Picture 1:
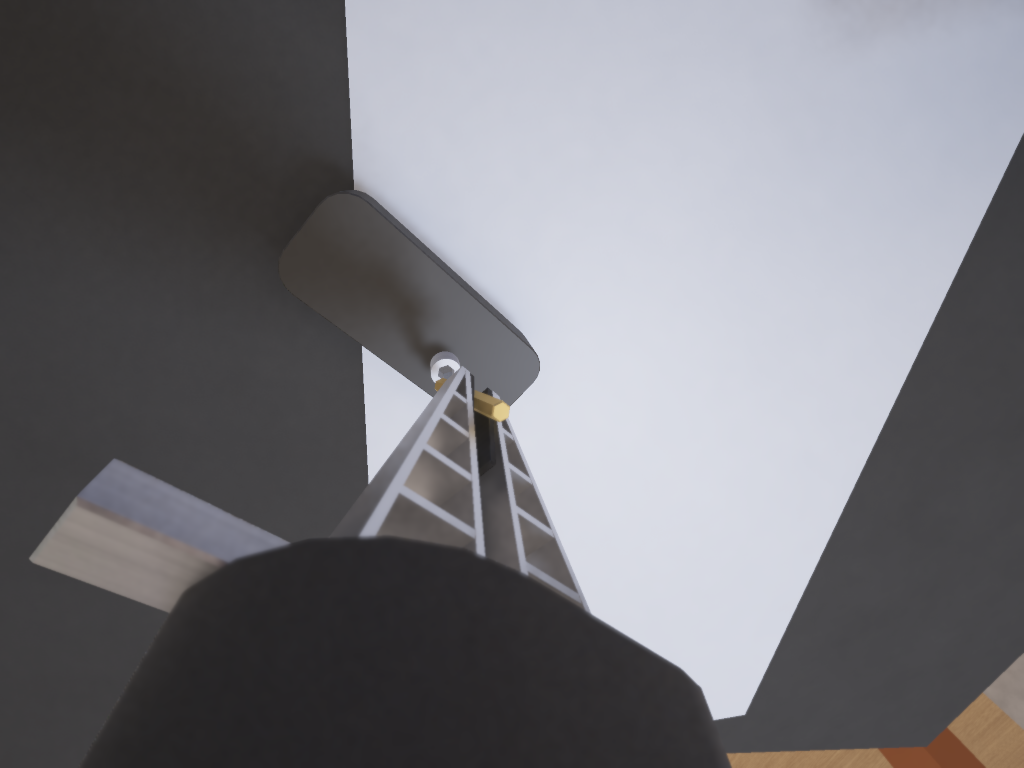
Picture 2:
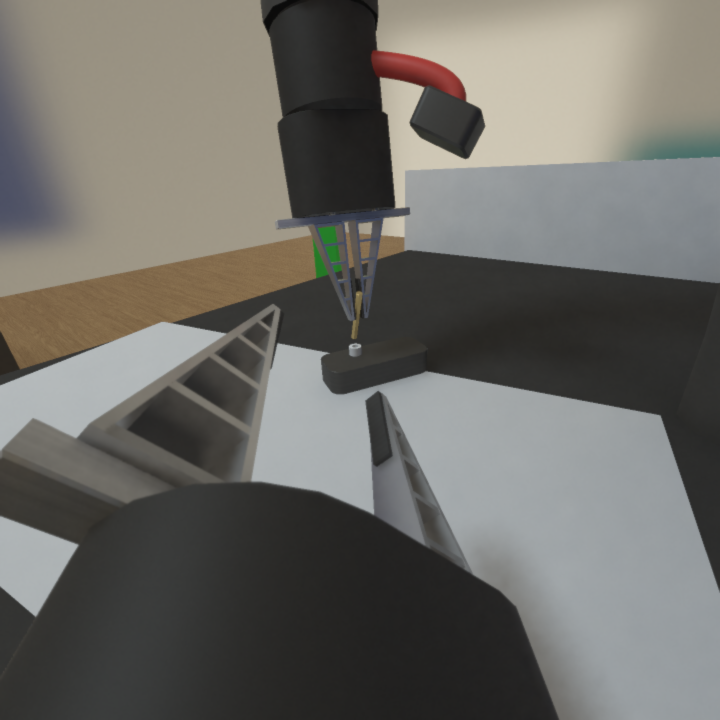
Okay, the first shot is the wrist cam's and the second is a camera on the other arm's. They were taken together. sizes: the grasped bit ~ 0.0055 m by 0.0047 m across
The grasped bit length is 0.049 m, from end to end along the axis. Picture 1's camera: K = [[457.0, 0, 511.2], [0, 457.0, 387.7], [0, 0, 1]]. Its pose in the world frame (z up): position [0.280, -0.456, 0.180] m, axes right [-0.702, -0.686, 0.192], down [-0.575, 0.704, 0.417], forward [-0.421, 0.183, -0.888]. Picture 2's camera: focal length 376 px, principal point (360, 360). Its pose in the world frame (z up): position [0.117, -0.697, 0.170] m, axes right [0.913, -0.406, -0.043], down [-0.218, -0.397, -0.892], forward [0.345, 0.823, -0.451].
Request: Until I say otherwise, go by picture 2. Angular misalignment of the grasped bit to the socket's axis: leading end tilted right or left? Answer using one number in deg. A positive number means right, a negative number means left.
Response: -7
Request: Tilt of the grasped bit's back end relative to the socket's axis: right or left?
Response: right
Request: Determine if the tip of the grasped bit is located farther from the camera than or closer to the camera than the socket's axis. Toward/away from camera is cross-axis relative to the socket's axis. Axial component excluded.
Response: farther
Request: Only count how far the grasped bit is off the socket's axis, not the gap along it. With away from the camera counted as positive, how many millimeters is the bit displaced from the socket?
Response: 2.5 mm
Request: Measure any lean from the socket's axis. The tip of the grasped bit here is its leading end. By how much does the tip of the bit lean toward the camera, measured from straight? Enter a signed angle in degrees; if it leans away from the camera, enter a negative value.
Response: -20°
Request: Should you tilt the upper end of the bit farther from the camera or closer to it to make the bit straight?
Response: farther
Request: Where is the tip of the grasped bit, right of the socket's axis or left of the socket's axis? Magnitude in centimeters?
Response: left, 0.04 cm
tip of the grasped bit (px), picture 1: (441, 385)
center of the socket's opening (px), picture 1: (446, 373)
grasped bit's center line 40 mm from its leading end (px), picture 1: (487, 405)
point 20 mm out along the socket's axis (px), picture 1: (450, 397)
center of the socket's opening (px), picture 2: (355, 346)
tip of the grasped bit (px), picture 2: (354, 337)
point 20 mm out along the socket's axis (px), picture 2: (353, 325)
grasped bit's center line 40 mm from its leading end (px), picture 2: (358, 301)
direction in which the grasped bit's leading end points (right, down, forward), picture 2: [-0.10, 0.68, 0.73]
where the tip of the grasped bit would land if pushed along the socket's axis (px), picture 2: (354, 345)
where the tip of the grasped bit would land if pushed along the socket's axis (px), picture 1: (440, 377)
